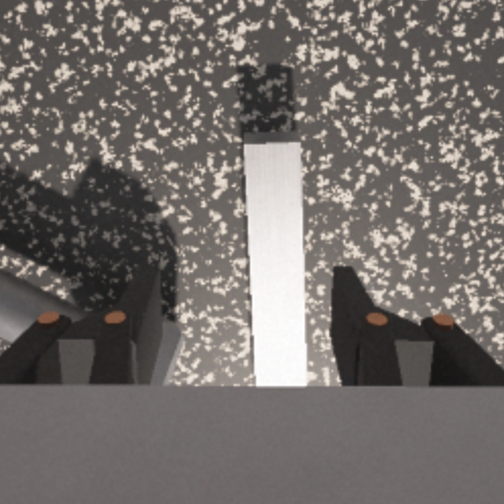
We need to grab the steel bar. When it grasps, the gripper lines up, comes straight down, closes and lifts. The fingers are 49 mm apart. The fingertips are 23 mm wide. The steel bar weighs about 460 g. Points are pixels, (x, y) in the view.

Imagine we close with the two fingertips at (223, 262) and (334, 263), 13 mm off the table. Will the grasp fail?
No
